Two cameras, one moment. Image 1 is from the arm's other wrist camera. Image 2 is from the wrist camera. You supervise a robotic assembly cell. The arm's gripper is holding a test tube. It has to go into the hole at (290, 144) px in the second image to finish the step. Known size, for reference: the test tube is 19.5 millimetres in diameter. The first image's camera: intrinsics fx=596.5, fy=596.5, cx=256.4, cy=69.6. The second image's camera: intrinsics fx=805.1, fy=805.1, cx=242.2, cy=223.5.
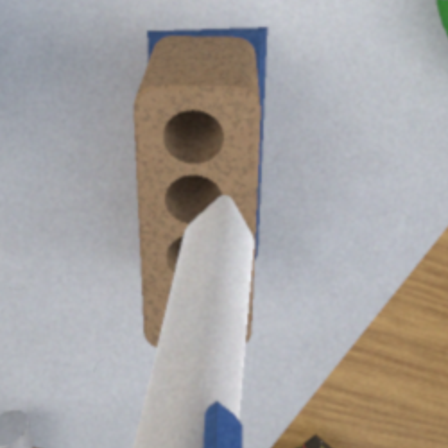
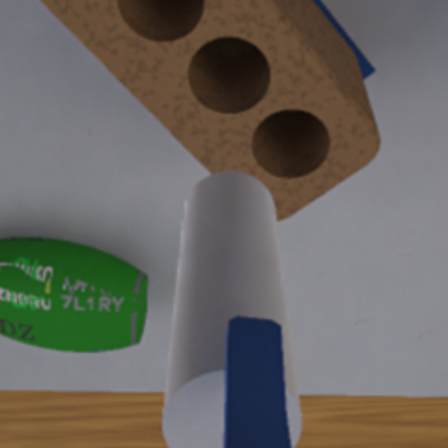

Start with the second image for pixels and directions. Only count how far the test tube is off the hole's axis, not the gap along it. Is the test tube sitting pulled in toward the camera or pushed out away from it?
Pulled in toward the camera, 3 mm.
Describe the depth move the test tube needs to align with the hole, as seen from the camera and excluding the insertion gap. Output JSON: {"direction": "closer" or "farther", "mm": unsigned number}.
{"direction": "farther", "mm": 3}
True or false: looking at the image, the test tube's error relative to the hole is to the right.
False
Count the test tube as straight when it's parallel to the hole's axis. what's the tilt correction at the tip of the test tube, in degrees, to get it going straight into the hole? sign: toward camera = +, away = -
+6°
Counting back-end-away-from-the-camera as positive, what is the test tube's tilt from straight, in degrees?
-6 degrees
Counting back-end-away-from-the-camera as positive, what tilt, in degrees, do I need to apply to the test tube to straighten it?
6 degrees
